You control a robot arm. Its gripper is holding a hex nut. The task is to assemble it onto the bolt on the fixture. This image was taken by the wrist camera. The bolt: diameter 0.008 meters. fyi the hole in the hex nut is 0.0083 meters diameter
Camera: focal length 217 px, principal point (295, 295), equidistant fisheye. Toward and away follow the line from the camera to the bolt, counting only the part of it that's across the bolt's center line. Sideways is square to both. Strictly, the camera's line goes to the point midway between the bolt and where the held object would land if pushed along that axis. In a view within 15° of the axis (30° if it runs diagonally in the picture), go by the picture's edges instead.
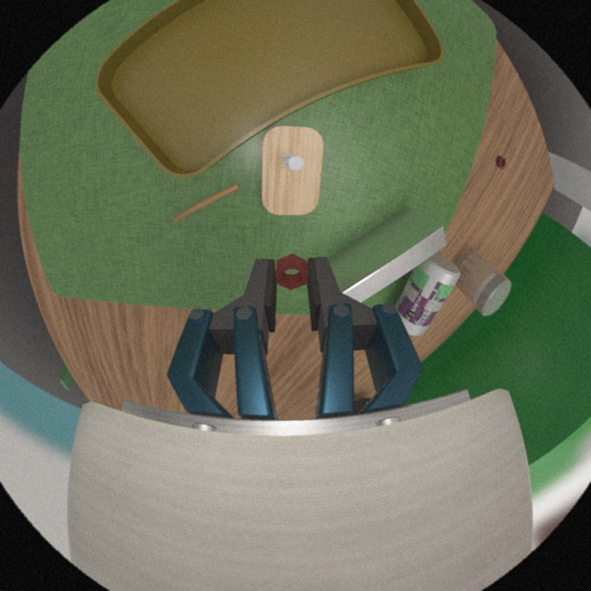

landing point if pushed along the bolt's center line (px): (282, 235)
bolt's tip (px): (296, 163)

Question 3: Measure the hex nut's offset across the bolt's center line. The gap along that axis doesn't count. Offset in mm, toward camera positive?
-33 mm

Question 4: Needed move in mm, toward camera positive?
33 mm
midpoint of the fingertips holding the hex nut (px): (291, 272)
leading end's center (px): (291, 266)
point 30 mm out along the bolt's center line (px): (309, 169)
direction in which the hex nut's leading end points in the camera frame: [-0.03, -0.72, 0.70]

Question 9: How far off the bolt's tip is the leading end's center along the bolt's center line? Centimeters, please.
Unclear from nearly end-on: about 2.5 to 3.7 cm. A side view would settle it.

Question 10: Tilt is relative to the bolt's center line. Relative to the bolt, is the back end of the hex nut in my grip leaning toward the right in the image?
No

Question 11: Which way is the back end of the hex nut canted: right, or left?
It's canted left.
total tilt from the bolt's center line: 10 degrees
